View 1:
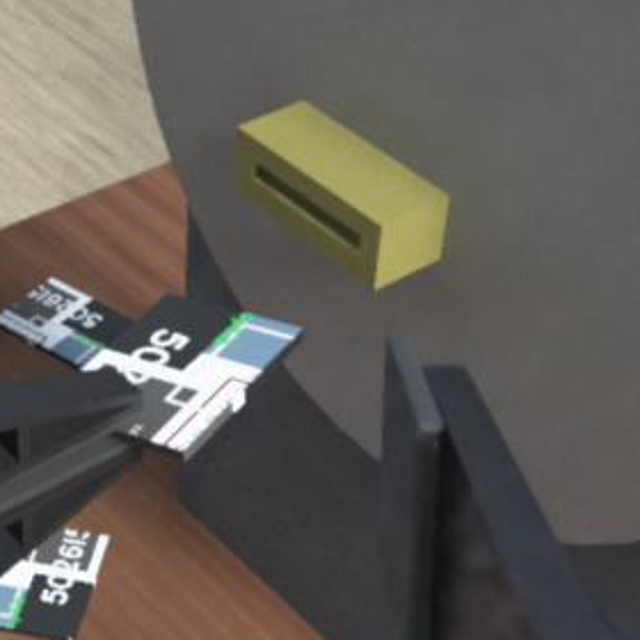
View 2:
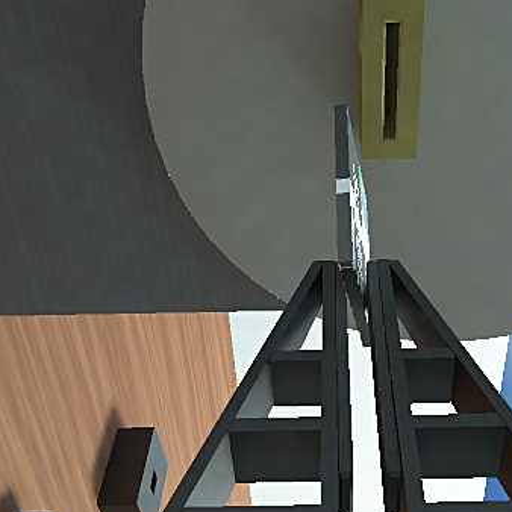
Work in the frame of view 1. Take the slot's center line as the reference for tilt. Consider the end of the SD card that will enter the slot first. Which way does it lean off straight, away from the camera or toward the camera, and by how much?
Away from the camera, 14°

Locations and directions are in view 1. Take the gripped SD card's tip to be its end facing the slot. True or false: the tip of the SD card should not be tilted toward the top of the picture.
True

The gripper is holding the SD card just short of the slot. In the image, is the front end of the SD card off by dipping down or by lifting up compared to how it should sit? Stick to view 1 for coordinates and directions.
up

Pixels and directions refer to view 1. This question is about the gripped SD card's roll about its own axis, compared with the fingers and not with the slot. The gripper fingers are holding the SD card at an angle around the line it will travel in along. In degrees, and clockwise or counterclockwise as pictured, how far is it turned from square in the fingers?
9 degrees, counterclockwise

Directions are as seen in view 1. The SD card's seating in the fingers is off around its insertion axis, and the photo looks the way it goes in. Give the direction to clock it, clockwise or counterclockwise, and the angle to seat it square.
clockwise, 9°

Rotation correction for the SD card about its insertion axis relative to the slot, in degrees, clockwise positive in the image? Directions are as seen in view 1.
+9

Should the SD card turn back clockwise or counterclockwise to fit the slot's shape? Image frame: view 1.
clockwise

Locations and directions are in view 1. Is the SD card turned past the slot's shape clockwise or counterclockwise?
counterclockwise

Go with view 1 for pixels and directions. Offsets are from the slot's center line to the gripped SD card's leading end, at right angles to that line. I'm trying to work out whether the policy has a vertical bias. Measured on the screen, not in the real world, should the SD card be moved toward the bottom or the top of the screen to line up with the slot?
Top

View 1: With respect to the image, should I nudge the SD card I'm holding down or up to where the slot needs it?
up

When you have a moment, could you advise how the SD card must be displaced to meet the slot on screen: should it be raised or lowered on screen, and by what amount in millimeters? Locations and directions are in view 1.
Raised, 11 mm
